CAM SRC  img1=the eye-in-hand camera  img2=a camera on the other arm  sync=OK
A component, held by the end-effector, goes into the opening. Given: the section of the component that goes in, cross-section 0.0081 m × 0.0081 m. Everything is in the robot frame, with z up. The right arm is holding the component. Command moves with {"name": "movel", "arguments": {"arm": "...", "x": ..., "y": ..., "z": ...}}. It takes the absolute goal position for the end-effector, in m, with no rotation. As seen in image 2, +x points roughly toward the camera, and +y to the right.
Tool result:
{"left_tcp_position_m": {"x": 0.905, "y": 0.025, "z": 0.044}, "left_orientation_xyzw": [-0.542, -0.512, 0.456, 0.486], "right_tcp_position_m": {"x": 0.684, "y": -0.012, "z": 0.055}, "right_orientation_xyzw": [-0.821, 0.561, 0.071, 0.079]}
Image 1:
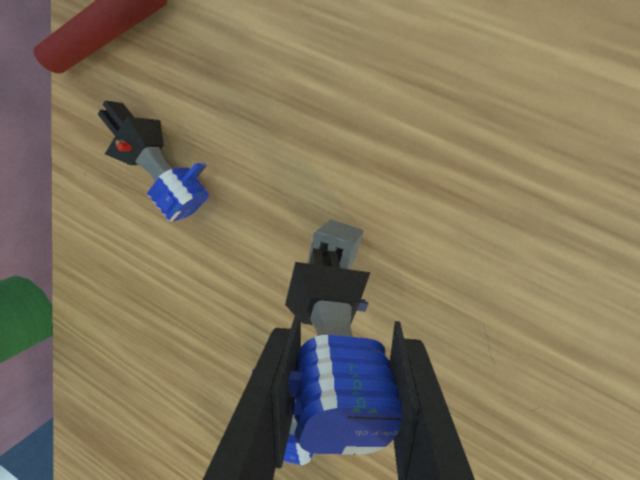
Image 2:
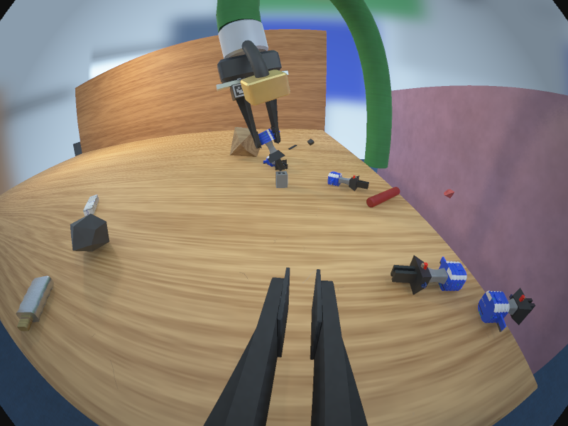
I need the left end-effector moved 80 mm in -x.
{"name": "movel", "arguments": {"arm": "left", "x": 0.825, "y": 0.025, "z": 0.044}}
